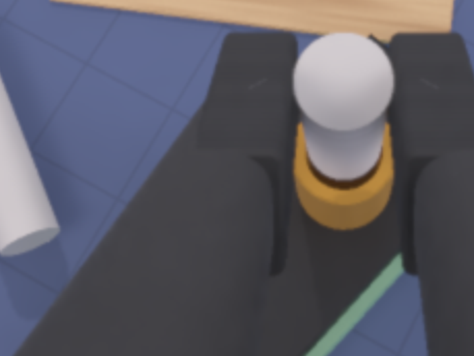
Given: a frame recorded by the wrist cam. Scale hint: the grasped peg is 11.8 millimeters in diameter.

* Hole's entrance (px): (343, 151)
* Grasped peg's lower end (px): (344, 142)
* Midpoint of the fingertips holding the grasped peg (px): (343, 82)
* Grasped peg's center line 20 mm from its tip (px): (343, 120)
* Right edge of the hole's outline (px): (382, 151)
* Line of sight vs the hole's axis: 14 deg
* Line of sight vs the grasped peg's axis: 9 deg
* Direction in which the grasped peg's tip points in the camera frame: [0.00, 0.28, 0.96]
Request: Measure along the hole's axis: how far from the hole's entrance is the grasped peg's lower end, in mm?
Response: Hard to tell from nearly end-on: about 3 to 24 mm. A look from the side would help.
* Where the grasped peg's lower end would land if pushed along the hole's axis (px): (344, 155)
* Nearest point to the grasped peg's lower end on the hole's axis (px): (343, 137)
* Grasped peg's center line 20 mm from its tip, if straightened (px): (344, 107)
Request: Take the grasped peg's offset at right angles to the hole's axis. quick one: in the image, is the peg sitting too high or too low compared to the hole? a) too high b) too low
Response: b
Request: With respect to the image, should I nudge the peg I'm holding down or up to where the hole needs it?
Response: up
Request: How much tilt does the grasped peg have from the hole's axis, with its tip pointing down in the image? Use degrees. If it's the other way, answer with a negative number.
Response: -6
